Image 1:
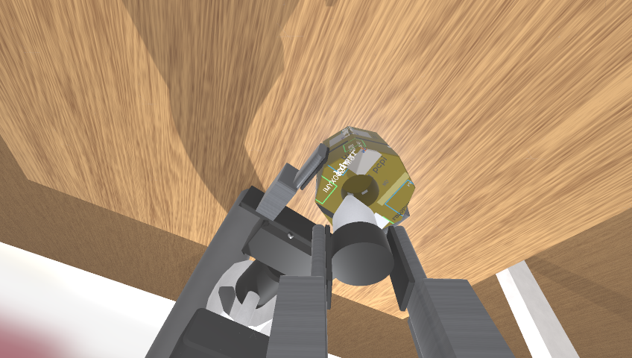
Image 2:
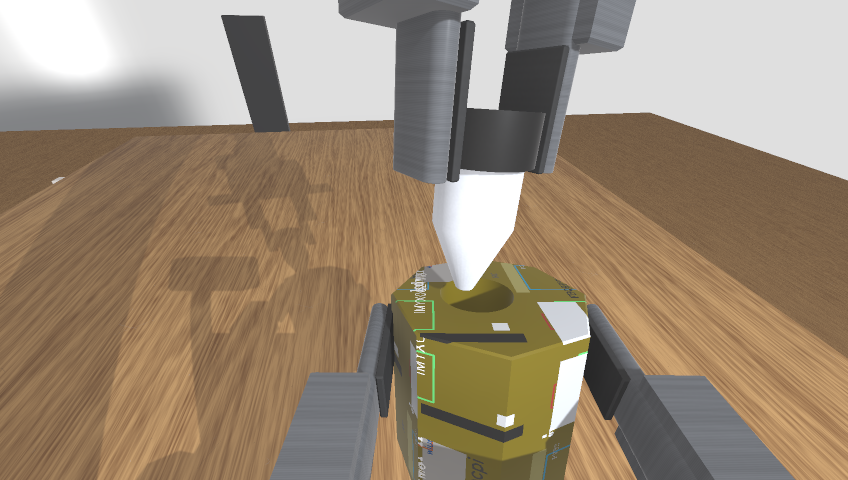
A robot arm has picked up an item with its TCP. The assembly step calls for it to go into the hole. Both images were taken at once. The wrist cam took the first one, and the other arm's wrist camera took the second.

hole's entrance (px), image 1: (360,192)
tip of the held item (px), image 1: (349,198)
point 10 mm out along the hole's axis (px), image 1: (362,199)
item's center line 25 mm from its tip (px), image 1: (354,223)
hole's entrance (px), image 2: (476,293)
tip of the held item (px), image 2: (464,285)
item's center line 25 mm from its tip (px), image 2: (473,214)
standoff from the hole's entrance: 6.0 mm
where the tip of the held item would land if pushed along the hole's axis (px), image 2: (463,301)
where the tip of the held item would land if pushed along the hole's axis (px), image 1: (348,194)
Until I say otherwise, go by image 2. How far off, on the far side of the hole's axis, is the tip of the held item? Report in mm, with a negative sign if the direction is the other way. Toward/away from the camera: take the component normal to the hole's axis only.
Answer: -6.7
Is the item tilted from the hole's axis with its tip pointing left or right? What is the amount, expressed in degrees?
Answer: 5 degrees left
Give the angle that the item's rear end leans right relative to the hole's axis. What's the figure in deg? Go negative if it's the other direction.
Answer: 5
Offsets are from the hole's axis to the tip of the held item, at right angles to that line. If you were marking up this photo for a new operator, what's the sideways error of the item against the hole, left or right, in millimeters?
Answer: Left, 4.2 mm
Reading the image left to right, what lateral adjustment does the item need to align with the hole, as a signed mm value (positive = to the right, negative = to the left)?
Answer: +4.2 mm
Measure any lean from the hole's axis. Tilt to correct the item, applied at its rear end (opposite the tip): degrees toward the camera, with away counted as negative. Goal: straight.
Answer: -4°
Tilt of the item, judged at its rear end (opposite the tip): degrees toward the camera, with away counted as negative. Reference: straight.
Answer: 4°
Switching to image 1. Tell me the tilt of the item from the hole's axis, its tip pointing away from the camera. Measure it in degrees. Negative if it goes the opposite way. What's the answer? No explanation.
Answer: -6
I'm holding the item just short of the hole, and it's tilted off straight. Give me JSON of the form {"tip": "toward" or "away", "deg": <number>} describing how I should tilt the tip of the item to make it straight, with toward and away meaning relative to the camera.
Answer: {"tip": "away", "deg": 6}
